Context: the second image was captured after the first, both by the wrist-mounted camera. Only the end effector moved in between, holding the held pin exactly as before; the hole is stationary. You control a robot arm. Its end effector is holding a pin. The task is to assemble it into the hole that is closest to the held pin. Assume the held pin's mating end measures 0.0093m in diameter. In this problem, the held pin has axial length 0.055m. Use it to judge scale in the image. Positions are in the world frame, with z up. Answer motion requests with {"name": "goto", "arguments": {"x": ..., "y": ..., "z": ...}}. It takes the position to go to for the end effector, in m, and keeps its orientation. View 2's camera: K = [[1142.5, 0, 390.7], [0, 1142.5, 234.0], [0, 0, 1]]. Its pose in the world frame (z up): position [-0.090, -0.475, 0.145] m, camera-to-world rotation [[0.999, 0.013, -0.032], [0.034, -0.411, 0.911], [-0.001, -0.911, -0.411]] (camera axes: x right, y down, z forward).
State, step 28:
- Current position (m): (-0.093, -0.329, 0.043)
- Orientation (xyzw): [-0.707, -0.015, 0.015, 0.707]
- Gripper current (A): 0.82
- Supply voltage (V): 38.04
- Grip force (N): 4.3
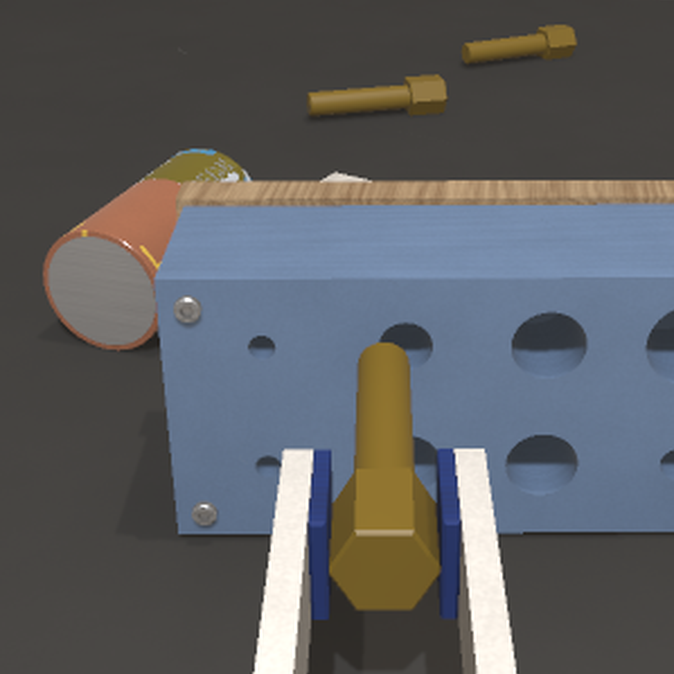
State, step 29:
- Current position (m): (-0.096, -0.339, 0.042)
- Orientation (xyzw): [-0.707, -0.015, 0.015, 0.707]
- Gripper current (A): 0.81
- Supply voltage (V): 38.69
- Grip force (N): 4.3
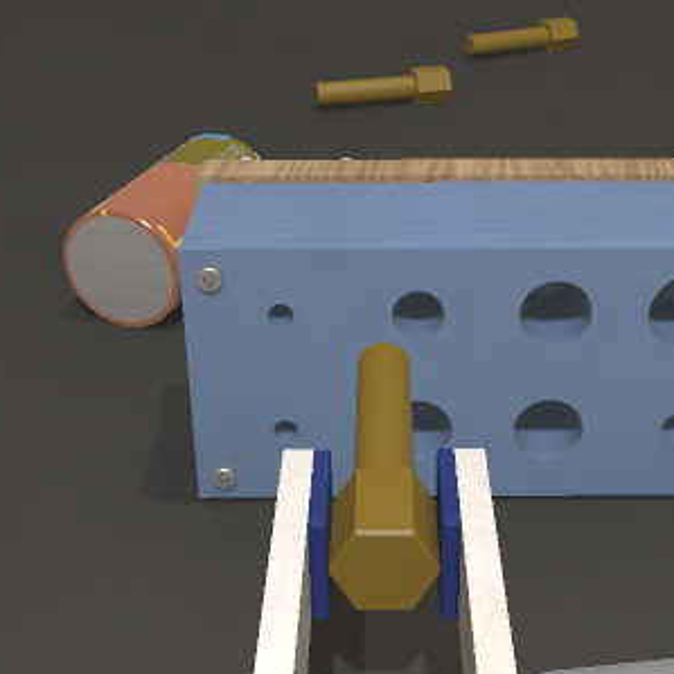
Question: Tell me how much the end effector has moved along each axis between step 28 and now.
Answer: (-0.003, -0.010, -0.001)
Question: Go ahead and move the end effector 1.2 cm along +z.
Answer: {"name": "goto", "arguments": {"x": -0.096, "y": -0.339, "z": 0.054}}
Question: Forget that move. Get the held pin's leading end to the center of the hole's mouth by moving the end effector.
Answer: {"name": "goto", "arguments": {"x": -0.090, "y": -0.327, "z": 0.045}}
